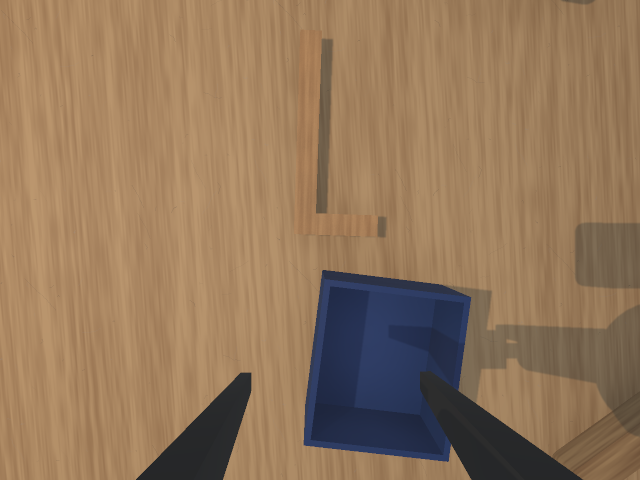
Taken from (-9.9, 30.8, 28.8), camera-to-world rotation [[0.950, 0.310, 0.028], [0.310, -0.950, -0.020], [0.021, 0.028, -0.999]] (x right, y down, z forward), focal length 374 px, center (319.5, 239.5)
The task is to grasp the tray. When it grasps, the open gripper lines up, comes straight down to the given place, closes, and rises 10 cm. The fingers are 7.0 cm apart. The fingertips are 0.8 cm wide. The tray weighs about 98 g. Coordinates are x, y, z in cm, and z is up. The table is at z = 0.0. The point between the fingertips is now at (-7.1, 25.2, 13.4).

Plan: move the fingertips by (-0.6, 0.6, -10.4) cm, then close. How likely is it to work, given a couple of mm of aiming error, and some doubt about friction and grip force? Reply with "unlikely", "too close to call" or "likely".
likely

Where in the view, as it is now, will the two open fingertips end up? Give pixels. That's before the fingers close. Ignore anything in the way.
(270, 310) and (371, 309)

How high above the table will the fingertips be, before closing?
3.1 cm
